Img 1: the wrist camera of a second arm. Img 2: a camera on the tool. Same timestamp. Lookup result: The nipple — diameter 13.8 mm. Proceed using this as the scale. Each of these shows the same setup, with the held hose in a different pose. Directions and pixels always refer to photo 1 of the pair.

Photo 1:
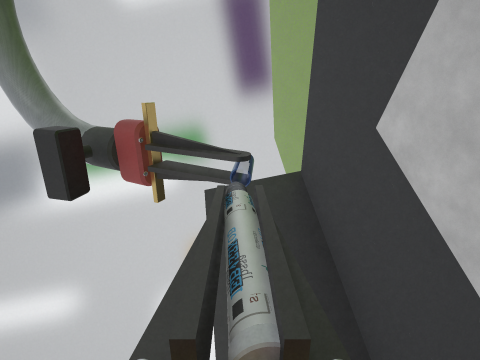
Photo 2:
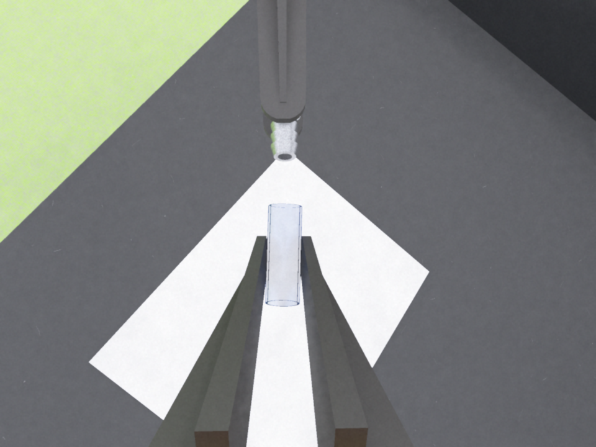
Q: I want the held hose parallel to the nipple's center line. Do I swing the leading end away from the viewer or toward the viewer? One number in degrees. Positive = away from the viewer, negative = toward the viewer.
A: -1
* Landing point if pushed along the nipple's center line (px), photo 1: (243, 189)
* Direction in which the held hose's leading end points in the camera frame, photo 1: [-0.10, 0.36, -0.93]
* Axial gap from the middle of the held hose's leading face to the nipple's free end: 23.1 mm

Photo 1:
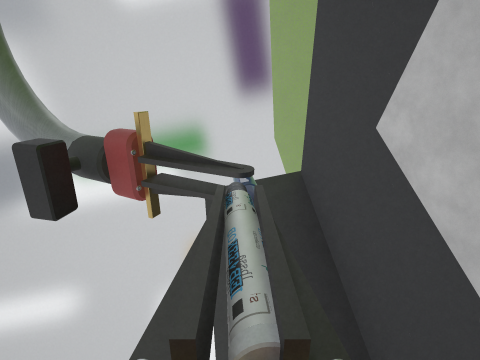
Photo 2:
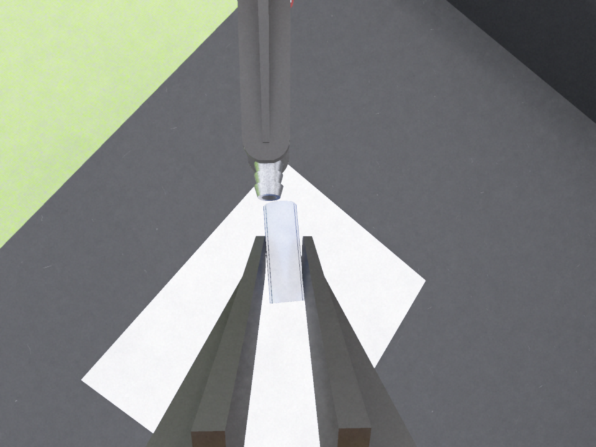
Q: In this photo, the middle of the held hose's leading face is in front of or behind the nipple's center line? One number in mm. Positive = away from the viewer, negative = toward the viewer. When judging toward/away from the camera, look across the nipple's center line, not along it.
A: 6.7
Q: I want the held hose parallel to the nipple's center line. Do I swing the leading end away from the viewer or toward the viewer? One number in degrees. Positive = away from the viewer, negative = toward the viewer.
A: 3
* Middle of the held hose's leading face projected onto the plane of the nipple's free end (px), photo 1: (249, 195)
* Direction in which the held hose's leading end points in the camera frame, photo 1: [0.08, 0.26, -0.96]
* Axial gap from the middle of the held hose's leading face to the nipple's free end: 1.2 mm

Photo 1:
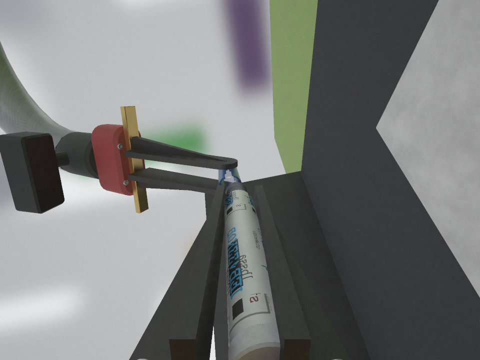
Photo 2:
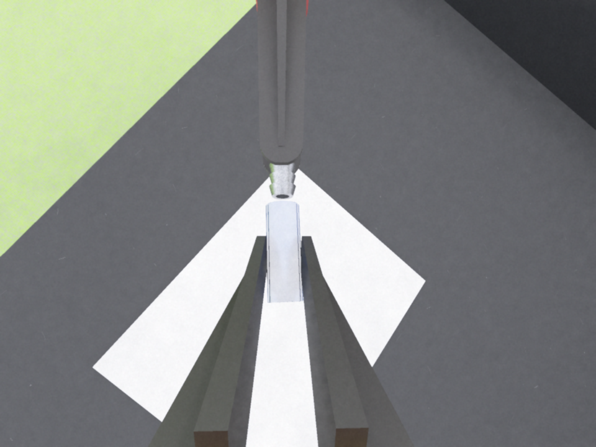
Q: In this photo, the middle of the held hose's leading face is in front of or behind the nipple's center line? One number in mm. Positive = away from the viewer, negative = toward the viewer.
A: -0.4
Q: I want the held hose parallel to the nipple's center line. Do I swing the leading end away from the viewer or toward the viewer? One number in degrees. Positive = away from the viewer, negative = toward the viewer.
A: 2
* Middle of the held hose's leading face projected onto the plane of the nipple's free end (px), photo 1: (230, 189)
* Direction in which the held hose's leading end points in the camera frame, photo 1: [0.09, 0.29, -0.95]
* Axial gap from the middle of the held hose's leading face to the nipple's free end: 5.7 mm

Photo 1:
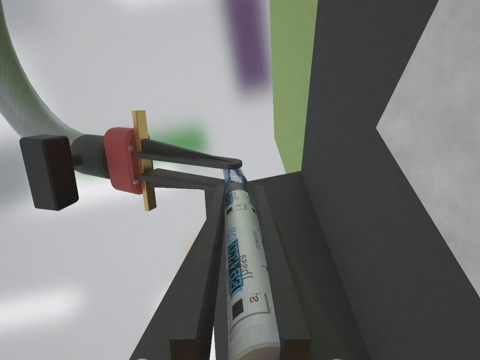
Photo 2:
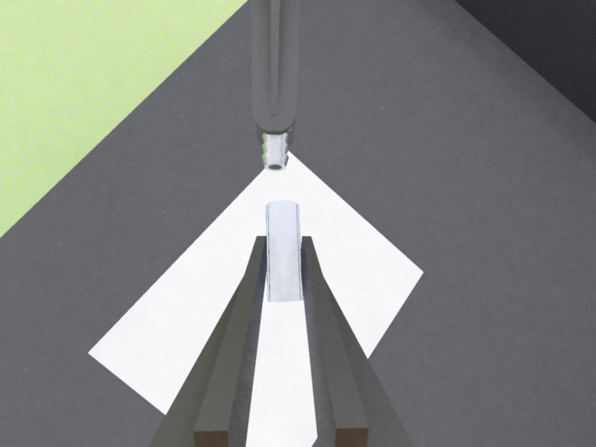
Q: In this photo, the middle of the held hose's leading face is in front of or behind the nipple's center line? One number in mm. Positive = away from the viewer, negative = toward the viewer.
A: 4.0
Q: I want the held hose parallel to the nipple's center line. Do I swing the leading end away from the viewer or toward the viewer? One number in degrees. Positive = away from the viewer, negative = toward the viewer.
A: 2
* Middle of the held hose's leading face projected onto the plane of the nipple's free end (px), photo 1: (238, 194)
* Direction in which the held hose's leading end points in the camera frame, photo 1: [0.12, 0.28, -0.95]
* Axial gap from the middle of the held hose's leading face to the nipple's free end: 19.3 mm
